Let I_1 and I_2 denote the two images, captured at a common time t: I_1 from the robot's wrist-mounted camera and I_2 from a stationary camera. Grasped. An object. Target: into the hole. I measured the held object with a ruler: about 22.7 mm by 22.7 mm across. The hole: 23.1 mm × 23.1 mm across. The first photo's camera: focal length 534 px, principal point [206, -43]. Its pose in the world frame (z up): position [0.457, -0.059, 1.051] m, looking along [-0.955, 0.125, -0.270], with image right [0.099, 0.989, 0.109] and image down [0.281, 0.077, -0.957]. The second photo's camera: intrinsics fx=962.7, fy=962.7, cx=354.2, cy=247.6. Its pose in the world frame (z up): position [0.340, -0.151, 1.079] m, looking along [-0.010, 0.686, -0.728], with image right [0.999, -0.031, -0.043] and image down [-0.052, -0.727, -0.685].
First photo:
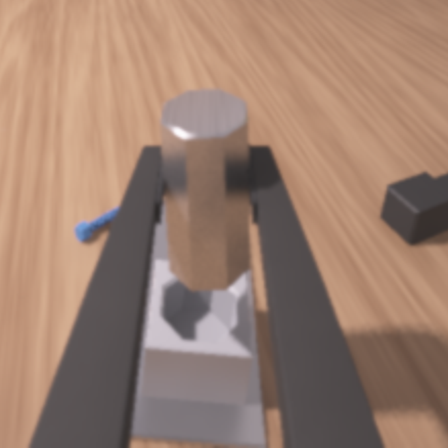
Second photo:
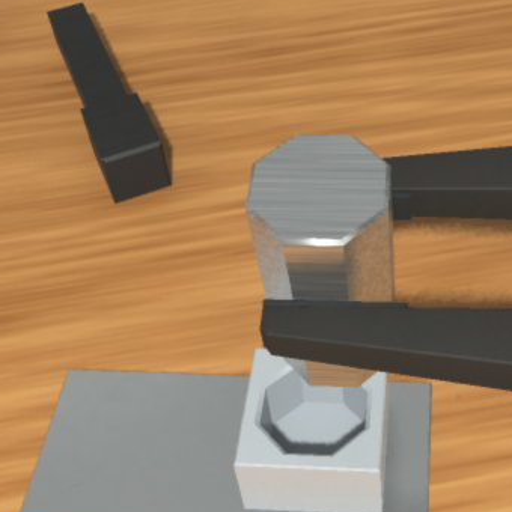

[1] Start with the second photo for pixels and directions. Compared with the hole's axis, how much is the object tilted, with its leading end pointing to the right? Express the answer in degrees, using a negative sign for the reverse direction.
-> 1

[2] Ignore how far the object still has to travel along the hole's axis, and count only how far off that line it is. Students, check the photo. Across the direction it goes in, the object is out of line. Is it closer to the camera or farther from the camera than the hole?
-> Closer

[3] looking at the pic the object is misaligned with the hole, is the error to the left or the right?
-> to the right

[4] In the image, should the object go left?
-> Yes

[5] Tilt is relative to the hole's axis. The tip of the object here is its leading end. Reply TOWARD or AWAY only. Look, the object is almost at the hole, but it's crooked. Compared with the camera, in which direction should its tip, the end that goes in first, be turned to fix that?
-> TOWARD

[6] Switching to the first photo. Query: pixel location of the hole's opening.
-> [200, 303]

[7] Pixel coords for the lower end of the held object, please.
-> [209, 258]

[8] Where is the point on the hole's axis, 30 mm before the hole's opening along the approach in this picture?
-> [211, 225]

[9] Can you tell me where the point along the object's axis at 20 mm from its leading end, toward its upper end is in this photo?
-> [207, 200]

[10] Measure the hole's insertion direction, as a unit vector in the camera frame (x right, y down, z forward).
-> [-0.11, 0.96, 0.27]

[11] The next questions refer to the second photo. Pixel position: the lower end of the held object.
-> [338, 337]

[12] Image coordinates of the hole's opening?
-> [314, 405]

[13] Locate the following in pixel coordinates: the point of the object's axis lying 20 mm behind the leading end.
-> [331, 282]

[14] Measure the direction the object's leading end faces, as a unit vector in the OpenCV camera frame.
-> [0.05, 0.58, 0.81]

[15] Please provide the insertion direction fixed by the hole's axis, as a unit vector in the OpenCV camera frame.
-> [0.04, 0.68, 0.73]

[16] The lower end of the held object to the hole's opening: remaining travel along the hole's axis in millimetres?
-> 25 mm

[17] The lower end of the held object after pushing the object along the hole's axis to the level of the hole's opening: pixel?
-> [344, 406]

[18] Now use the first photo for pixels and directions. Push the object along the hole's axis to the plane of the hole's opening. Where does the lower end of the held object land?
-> [200, 323]

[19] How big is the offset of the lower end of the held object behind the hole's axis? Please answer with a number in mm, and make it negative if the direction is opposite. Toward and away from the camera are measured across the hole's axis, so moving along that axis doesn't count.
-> -7

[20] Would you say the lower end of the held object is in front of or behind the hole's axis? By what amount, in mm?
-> 7 mm in front
